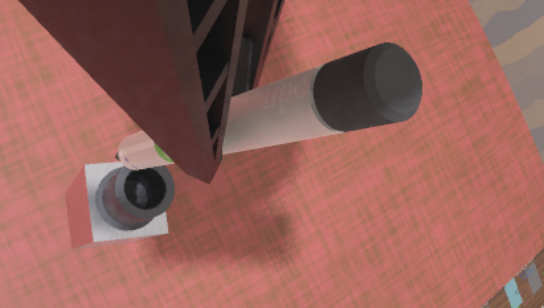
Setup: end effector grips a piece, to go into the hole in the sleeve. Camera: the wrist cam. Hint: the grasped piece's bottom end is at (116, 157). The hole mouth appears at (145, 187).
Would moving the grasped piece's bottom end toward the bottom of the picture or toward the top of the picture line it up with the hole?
down

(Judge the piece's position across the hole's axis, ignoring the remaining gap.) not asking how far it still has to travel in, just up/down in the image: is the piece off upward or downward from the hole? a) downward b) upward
b

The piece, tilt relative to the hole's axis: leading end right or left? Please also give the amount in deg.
6° left

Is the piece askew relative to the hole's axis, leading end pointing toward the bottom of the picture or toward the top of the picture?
up

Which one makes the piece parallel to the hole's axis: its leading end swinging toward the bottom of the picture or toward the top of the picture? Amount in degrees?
6° down

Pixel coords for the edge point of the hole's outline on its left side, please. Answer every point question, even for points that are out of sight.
(124, 186)

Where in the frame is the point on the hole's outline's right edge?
(165, 189)

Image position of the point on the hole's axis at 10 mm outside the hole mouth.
(152, 183)

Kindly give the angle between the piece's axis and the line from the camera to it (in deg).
16

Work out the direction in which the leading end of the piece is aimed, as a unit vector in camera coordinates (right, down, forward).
[-0.44, 0.10, 0.89]

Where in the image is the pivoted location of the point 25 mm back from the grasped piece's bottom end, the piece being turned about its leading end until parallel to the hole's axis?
(132, 140)

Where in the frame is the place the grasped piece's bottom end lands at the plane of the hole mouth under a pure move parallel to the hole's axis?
(115, 158)

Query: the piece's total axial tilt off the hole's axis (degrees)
9
